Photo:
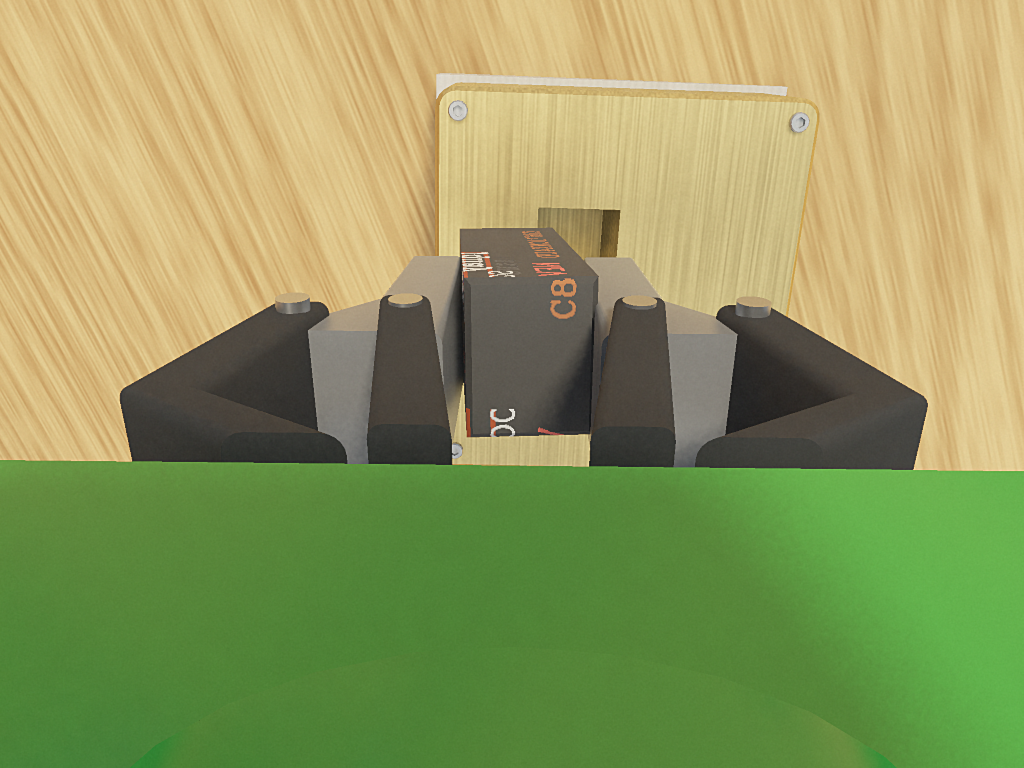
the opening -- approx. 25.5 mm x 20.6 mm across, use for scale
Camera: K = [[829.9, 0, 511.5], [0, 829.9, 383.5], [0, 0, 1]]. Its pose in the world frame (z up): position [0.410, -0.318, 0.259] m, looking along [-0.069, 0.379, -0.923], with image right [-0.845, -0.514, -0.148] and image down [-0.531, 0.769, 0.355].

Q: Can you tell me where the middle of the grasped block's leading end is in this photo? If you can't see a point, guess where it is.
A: (505, 285)
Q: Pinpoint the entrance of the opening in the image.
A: (576, 259)
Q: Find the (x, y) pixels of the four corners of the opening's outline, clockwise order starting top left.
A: (538, 207), (620, 209), (612, 308), (533, 306)
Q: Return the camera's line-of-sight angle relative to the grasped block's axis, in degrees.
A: 11°
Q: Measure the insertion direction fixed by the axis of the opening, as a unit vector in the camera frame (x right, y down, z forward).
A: [-0.02, -0.36, 0.93]
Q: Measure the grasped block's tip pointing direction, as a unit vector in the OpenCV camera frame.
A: [-0.07, -0.30, 0.95]
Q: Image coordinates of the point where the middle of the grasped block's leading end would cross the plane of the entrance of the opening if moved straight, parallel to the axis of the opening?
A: (503, 248)
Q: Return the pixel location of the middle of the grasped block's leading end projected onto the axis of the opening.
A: (592, 298)
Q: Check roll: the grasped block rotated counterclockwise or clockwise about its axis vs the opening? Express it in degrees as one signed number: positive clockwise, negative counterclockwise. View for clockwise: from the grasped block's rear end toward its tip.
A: -2
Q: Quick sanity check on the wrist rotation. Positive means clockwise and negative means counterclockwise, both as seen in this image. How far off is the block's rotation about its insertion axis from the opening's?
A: -2°
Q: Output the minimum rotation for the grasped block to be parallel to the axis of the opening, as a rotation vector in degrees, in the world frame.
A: [-5, 1, -1]
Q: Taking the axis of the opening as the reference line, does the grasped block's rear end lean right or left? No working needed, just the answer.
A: right
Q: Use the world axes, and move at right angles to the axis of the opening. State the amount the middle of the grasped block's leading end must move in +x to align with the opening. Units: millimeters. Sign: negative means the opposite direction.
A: -17
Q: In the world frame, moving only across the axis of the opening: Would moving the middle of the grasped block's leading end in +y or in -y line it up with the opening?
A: -y
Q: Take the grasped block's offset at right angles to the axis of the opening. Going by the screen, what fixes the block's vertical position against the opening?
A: Bring it lower
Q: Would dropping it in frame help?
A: Yes
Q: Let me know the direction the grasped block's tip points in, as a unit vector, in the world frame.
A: [0.16, 0.16, -0.97]
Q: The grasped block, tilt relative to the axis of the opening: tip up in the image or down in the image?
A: down
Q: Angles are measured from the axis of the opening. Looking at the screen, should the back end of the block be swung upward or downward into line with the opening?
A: downward
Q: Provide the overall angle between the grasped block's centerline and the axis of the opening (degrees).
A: 5°
